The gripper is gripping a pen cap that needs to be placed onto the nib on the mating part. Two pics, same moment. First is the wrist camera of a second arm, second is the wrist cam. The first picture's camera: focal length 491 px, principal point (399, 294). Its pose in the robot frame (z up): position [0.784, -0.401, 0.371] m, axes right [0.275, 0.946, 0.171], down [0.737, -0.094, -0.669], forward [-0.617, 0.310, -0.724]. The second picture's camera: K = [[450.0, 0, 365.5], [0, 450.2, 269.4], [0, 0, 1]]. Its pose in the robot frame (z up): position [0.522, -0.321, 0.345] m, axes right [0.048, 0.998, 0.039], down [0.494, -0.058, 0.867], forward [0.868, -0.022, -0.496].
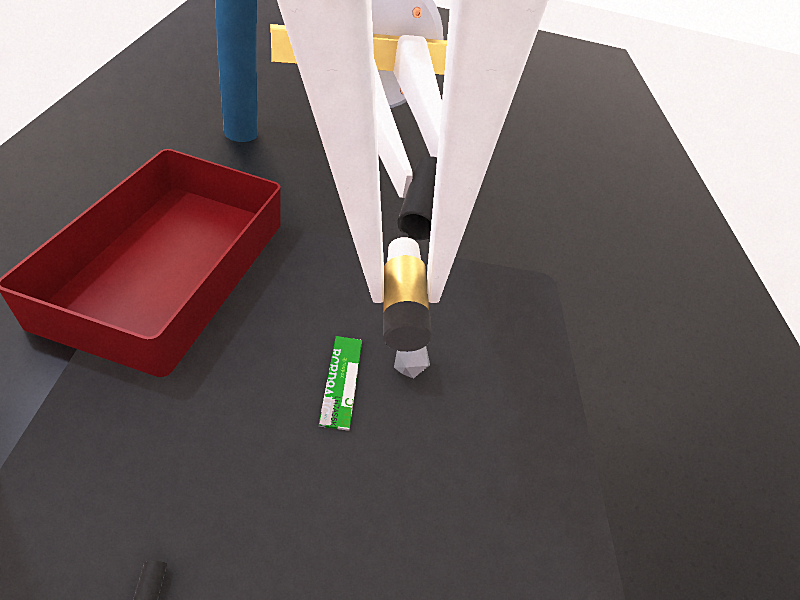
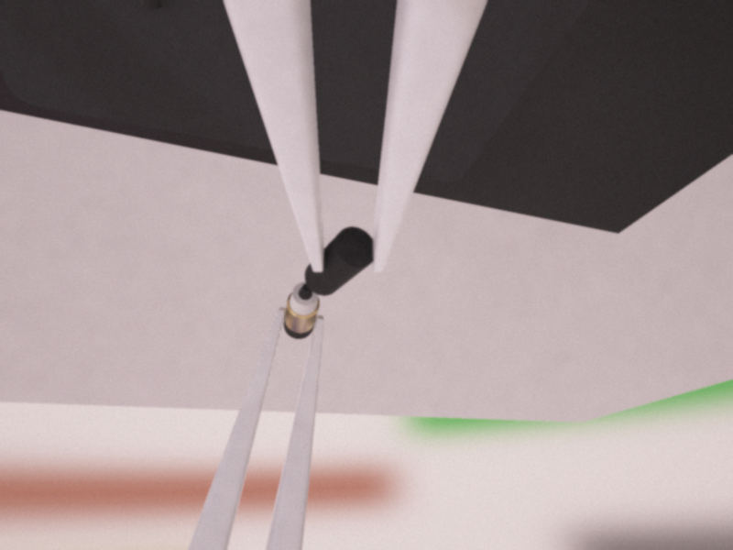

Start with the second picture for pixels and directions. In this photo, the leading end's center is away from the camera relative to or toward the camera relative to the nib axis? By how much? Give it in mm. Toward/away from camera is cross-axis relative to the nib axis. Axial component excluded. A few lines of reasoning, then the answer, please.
The second picture: leading end at (322, 277), nib at (306, 287)
The first picture: leading end at (416, 226), nib at (403, 235)
Let g be the gap along the axis, d the offset away from the second picture's camera, and s the offset to the right in the second picture
s ≈ 4.7 mm
In the second picture it looks 4.4 mm out along the axis: 0.42 g + 0.91 d - 0.03 s = 4.4
In the first picture it looks 2.9 mm out along the axis: 0.69 g - 0.72 d - 0.01 s = 2.9
Solving: g = 6.4 mm, d = 2.0 mm
So: away, 2.0 mm
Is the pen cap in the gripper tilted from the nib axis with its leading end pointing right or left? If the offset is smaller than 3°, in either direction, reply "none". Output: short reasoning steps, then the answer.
Leading end at (322, 277)
20 mm back along its center line: (343, 258)
If it were straight, that would be at (329, 251)
The difference has a component of 15.7 px right
At about 3.08 px/mm, that's 15.7 / 3.08 = 5.1 mm
Its tail end leans asin(5.1 / 20) = 15° that way, so its leading end points left
So: left
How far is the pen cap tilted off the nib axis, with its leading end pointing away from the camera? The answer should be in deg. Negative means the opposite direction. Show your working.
Leading end at (322, 277)
20 mm back along its center line: (343, 258)
If it were straight, that would be at (329, 251)
The difference has a component of 2.4 px toward the camera
At about 2.66 px/mm, that's 2.4 / 2.66 = 0.9 mm
Its tail end leans asin(0.9 / 20) = 3° that way, so its leading end points away from the camera
So: 3
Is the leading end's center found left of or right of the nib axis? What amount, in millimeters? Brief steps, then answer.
Leading end at (322, 277), nib at (306, 287)
Gap along the axis ≈ 6.4 mm
Pushed straight on, it lands at (320, 285)
Its miss has a component of 12.7 px right
Scale that way ≈ 2.69 px/mm
Offset = 12.7 / 2.69 = 4.7 mm
So: right, 4.7 mm
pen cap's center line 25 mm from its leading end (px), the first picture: (430, 179)
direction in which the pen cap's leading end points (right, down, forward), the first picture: [-0.23, 0.78, -0.58]
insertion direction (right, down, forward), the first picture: [0.02, 0.77, -0.64]
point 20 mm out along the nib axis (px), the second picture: (312, 262)
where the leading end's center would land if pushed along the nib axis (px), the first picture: (417, 239)
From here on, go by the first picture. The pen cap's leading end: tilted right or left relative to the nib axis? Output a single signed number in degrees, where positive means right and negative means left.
-15
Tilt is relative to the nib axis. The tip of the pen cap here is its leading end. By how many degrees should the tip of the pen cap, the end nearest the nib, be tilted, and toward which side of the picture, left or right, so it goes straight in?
15° to the right
